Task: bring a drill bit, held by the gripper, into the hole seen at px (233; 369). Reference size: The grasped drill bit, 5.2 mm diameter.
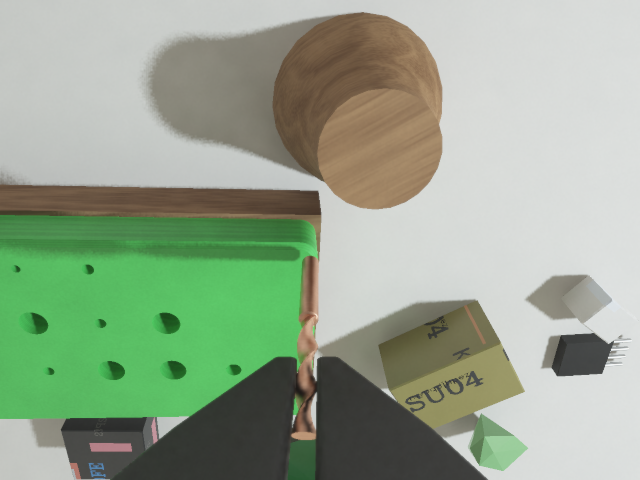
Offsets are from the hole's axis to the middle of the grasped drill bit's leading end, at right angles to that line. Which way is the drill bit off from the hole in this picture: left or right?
right

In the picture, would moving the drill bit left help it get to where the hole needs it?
Yes

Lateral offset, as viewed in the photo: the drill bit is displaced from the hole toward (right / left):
Right

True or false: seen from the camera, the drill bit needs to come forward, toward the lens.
False

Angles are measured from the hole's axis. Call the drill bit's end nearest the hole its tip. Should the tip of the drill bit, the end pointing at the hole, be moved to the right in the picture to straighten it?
No

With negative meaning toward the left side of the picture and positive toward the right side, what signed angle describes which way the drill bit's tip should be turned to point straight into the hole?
-3°

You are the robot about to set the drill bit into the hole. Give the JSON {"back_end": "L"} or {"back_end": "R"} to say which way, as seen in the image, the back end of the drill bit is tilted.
{"back_end": "L"}
